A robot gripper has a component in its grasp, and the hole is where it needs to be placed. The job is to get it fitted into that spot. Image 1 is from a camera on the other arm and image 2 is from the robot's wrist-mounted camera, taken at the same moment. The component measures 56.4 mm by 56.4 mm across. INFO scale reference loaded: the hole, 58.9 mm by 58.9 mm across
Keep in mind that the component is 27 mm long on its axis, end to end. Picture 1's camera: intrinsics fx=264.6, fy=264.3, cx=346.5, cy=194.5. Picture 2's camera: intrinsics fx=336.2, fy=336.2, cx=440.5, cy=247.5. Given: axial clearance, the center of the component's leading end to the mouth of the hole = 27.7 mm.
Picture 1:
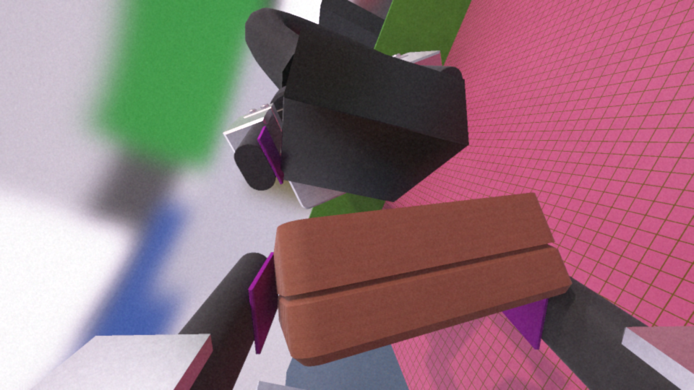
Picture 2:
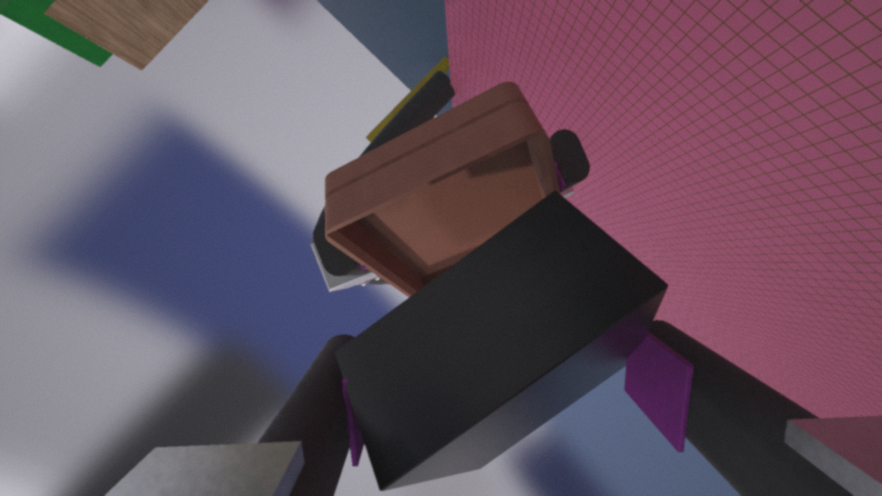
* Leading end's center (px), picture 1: (355, 165)
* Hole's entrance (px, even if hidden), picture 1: (377, 233)
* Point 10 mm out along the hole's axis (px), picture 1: (371, 204)
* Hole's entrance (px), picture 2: (465, 243)
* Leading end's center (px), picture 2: (481, 313)
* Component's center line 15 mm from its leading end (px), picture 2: (513, 360)
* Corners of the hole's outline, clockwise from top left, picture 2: (336, 235), (535, 142), (561, 249), (425, 301)
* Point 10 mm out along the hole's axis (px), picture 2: (473, 268)
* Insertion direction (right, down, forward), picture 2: [-0.20, -0.81, 0.55]
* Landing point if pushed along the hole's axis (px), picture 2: (458, 233)
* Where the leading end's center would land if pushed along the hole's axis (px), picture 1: (370, 237)
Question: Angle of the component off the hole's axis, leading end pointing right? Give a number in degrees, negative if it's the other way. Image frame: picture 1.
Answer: -16
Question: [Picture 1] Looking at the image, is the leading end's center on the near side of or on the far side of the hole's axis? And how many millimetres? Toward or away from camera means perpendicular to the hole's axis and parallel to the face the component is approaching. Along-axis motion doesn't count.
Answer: 6 mm to the far side
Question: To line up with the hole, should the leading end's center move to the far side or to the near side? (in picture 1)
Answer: Near side
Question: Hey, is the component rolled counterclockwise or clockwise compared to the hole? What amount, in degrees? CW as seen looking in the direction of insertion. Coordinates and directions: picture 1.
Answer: 1° clockwise
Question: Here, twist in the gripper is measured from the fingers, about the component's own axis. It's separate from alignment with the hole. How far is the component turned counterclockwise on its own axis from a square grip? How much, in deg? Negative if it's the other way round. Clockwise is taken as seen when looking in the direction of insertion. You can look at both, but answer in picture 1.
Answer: +23
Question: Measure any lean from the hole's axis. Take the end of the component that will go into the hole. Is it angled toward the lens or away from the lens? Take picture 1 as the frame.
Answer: Toward the lens
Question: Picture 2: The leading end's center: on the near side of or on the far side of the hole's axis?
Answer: Near side
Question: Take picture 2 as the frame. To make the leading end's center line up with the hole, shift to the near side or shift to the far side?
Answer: Far side
